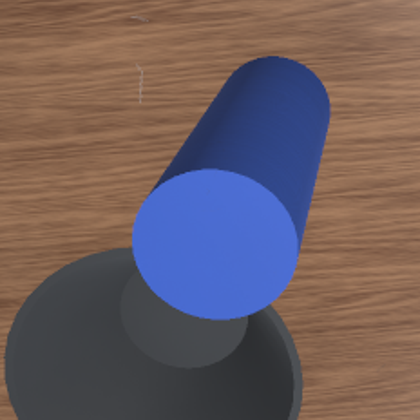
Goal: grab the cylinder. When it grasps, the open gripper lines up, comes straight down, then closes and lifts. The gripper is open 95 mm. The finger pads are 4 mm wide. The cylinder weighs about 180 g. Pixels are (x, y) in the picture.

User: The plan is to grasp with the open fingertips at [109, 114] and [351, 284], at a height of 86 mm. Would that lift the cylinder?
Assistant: Yes
